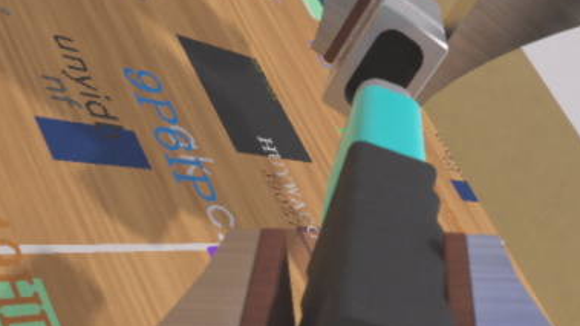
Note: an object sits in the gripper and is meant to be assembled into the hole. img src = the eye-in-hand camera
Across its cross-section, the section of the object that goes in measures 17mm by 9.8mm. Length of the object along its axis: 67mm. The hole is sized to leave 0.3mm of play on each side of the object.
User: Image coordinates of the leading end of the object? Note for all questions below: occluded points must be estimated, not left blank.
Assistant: [374, 129]
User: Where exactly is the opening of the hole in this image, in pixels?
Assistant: [383, 75]
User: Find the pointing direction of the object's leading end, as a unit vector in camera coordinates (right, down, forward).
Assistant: [0.00, -0.59, 0.81]
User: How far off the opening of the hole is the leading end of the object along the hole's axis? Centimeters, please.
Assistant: 2.29 cm
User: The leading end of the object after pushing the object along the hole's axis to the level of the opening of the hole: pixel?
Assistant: [377, 84]
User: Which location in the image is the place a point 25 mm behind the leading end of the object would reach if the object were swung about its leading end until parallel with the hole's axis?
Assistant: [369, 197]
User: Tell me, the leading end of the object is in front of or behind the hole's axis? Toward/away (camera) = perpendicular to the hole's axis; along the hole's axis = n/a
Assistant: behind
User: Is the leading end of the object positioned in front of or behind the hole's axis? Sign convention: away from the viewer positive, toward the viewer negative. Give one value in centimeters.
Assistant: 0.18
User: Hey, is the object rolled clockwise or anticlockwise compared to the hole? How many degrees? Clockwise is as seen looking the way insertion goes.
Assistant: 14° anticlockwise
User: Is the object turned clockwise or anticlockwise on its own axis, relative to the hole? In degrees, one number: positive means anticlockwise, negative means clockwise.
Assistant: 14
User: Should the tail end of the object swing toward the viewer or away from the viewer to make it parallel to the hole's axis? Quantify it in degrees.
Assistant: 0°
